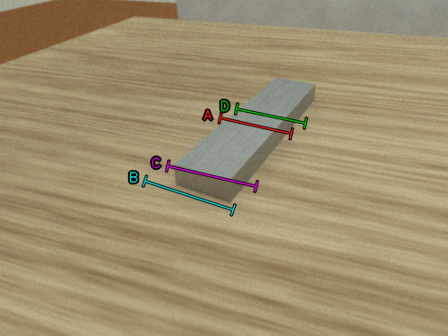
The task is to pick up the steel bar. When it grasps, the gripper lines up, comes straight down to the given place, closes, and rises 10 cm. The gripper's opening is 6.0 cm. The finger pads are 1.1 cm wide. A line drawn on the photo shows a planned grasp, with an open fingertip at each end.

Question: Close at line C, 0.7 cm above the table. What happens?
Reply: It swings in the fingers, since they grip too far from its center of mass.
